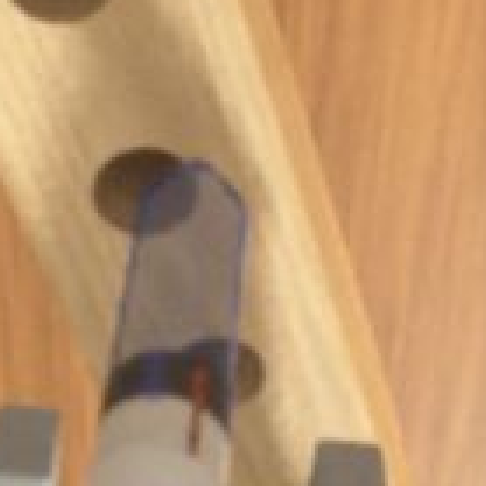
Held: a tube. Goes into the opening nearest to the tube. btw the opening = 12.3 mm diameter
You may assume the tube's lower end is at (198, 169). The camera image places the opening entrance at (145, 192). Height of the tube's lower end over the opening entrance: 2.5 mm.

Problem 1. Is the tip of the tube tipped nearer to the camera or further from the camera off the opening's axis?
further
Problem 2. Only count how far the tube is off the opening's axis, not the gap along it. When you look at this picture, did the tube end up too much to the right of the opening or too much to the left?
right
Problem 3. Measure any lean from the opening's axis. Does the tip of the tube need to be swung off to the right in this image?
No.
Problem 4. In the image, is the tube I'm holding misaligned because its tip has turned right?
Yes
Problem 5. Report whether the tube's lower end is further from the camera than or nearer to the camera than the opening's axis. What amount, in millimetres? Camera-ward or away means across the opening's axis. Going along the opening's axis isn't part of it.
5 mm nearer
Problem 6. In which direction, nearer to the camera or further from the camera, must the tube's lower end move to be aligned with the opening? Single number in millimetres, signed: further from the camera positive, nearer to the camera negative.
5
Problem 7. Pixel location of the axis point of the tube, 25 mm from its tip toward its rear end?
(181, 294)
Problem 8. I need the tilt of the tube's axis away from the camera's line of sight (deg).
29.8
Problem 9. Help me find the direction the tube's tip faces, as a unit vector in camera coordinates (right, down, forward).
[0.16, -0.56, 0.81]
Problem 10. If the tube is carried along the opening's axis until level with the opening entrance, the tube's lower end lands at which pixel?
(197, 156)
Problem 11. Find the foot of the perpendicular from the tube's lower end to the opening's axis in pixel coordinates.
(145, 205)
